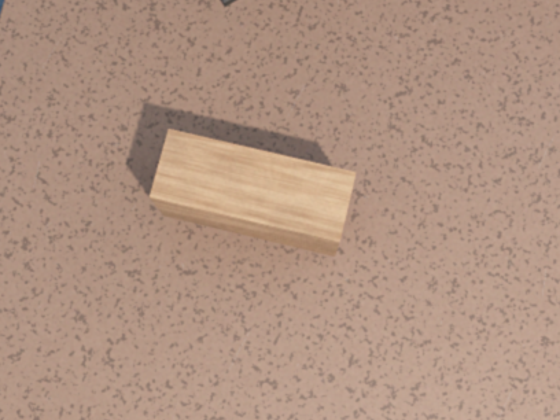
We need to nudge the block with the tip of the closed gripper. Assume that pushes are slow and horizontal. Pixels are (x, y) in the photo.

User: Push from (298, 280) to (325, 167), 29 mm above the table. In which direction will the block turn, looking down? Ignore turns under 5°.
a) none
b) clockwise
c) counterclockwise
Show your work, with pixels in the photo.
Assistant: In the photo, it goes mostly up.
The center of mass is at (255, 195).
The push's line passes right of the center of mass.
Pushing up, right of the center of mass, turns it counterclockwise.
Answer: c
